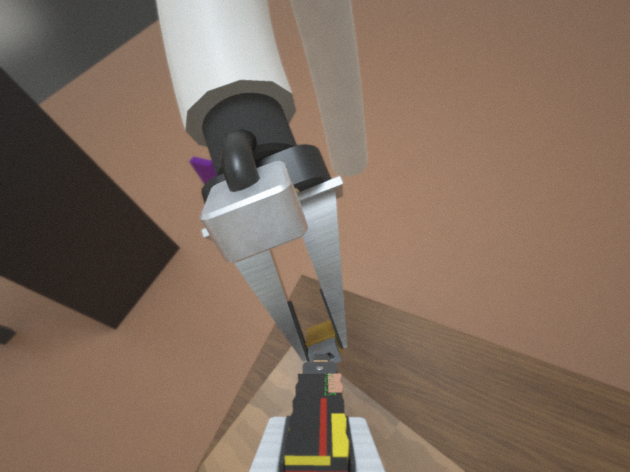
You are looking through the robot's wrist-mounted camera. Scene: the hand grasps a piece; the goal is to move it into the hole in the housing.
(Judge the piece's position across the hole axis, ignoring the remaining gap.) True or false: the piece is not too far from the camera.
True
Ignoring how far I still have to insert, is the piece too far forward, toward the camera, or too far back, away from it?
It's too far forward.
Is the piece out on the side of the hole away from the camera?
No
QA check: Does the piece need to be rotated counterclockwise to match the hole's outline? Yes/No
Yes
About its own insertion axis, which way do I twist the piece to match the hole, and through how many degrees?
Counterclockwise, through 20 degrees.
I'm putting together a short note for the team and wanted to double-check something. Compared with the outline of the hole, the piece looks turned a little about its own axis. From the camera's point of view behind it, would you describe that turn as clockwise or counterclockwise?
Clockwise
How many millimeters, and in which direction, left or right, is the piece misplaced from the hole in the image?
2 mm, left
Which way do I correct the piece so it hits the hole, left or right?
right
